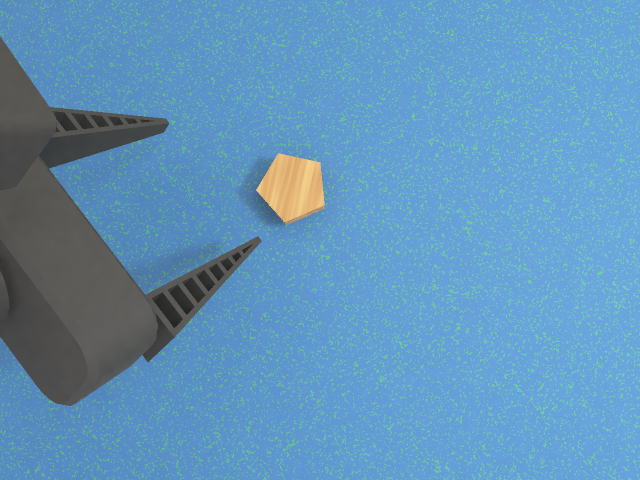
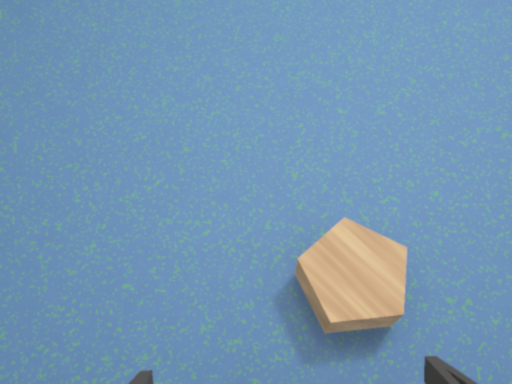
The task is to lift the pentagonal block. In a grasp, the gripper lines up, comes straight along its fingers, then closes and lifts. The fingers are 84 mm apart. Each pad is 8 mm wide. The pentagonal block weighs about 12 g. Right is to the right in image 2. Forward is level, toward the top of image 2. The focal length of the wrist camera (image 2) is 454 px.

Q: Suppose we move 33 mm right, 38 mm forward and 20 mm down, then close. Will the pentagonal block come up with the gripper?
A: Yes

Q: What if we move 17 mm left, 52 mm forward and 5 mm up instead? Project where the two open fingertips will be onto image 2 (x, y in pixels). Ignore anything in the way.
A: (119, 223) and (354, 213)

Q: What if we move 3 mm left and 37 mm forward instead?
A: (156, 268) and (395, 257)

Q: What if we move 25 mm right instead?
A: (232, 382) and (503, 368)

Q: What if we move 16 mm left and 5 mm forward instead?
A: (103, 365) and (369, 352)
